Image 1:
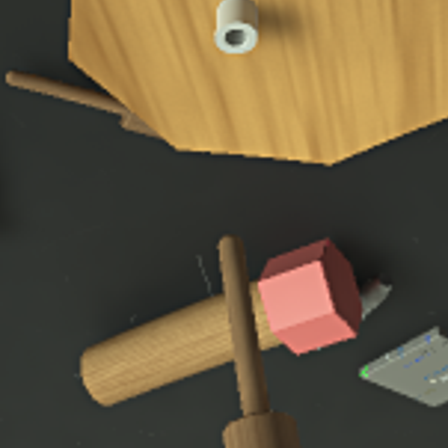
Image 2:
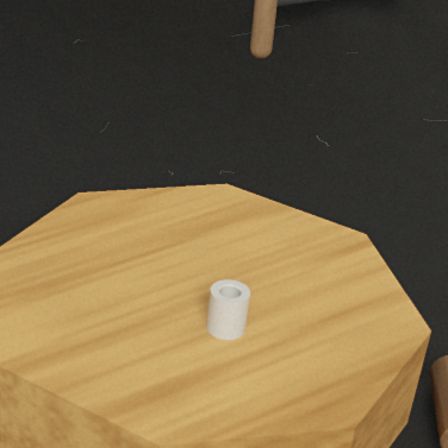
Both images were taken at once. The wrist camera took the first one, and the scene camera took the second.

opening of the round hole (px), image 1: (236, 38)
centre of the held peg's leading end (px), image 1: (229, 237)
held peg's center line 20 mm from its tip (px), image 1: (243, 331)
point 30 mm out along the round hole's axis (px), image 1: (233, 128)
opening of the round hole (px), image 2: (230, 291)
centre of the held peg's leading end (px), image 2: (260, 58)
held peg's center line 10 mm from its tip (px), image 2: (265, 9)
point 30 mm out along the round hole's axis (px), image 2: (244, 179)
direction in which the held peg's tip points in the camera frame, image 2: [-0.02, 0.88, 0.48]
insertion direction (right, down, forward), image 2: [-0.02, 0.81, 0.58]
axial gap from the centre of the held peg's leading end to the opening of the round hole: 59.0 mm
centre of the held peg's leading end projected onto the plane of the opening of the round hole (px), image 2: (229, 292)
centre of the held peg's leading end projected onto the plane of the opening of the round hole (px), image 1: (233, 36)
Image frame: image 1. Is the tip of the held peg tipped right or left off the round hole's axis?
left
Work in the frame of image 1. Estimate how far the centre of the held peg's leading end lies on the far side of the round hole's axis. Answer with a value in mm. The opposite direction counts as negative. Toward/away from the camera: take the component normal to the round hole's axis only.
-0.5
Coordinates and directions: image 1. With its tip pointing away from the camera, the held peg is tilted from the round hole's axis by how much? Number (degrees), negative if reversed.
-2
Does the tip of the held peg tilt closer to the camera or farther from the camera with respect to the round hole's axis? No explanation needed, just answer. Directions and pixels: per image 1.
closer
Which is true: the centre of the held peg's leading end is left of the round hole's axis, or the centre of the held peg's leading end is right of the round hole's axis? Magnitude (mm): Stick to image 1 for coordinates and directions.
0.6 mm left
